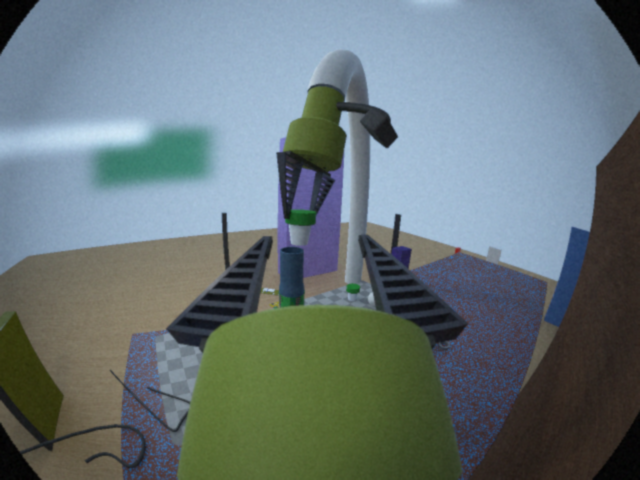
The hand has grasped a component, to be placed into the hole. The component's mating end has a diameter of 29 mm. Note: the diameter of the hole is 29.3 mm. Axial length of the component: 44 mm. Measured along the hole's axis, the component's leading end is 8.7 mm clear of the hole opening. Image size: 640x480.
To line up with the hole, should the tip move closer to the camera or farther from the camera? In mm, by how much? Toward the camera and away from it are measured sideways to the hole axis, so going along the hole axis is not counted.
Unclear from this view: probably between 14 mm closer and 5 mm farther. A closer look or another angle would help.
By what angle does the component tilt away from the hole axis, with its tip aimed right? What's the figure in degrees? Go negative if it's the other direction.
-1
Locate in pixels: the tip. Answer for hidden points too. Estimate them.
(299, 243)
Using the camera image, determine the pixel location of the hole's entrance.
(291, 249)
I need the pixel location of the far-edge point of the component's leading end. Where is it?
(299, 241)
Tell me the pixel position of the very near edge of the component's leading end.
(299, 245)
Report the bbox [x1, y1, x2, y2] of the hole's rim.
[281, 246, 302, 253]
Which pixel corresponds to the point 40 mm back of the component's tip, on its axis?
(300, 213)
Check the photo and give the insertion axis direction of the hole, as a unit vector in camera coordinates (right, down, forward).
[-0.04, 0.97, 0.26]
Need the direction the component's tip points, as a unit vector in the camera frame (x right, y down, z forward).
[-0.07, 0.97, 0.24]
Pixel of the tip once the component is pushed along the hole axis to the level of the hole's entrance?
(299, 249)
